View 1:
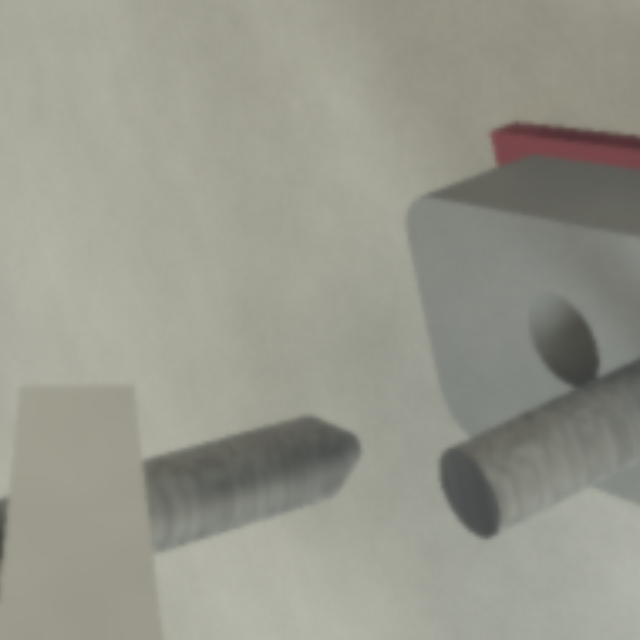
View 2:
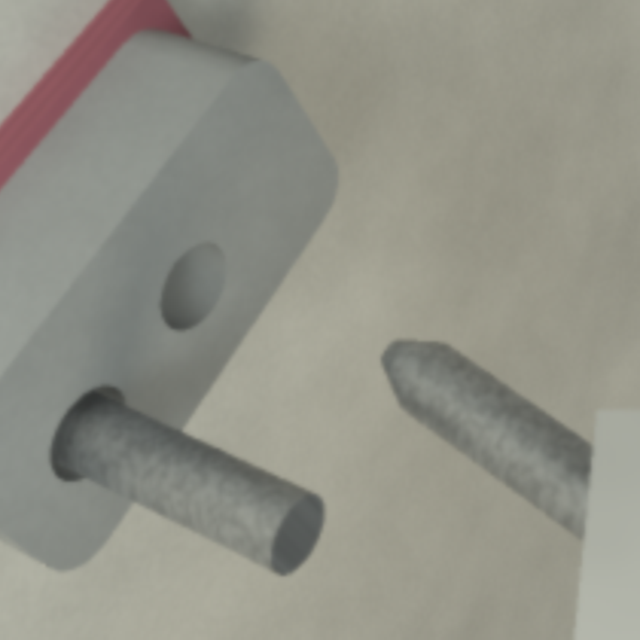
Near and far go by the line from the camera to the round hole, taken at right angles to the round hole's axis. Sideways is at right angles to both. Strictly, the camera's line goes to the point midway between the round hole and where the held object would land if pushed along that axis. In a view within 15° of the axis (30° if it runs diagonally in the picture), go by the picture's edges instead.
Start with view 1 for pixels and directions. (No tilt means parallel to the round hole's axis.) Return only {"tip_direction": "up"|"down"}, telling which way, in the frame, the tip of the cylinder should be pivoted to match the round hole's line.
{"tip_direction": "up"}

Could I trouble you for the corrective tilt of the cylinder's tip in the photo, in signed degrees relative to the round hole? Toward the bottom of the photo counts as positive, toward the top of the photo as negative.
-6°

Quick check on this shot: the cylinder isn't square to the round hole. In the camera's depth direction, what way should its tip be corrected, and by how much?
Toward the camera, 13°

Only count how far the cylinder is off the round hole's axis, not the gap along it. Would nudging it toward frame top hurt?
No

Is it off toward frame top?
No

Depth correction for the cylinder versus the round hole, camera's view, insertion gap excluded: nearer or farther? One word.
nearer
